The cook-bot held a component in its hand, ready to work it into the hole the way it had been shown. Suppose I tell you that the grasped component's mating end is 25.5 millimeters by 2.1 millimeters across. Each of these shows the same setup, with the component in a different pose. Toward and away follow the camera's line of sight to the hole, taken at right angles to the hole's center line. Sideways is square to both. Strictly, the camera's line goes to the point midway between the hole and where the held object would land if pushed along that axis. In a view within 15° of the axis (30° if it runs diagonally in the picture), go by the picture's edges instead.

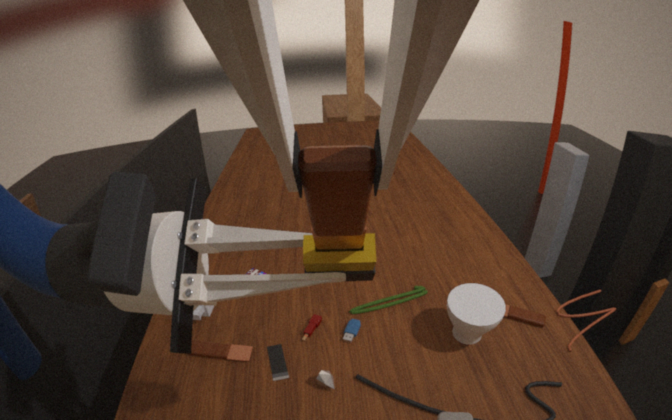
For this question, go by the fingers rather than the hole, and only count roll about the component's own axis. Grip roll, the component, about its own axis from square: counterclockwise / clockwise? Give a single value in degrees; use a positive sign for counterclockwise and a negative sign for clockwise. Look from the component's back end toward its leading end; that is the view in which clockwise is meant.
0
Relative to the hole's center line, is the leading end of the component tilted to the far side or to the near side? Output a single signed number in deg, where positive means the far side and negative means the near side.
0
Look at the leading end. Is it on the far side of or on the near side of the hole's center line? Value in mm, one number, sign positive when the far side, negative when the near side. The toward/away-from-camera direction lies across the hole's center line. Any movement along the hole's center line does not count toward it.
0
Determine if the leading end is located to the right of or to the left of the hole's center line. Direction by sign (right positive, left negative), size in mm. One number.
0

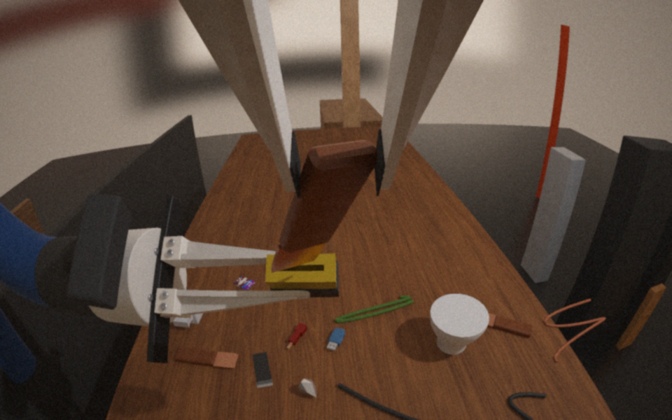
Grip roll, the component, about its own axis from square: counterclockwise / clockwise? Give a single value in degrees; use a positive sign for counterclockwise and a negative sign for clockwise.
23
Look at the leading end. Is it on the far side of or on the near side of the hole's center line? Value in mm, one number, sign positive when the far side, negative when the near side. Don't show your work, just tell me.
-1
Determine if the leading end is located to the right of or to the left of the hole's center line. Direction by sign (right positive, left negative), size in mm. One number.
-3

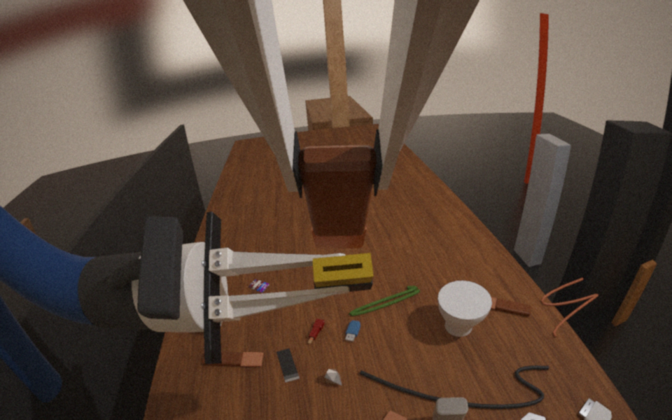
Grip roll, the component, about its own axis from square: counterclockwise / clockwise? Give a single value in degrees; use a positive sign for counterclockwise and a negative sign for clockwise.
0
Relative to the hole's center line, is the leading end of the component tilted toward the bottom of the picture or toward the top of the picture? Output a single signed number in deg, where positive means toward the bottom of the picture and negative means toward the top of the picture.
0
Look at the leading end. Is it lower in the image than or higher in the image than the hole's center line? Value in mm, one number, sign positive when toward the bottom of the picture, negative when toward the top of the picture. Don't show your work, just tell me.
0
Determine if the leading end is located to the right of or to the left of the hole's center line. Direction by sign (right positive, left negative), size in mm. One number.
-2
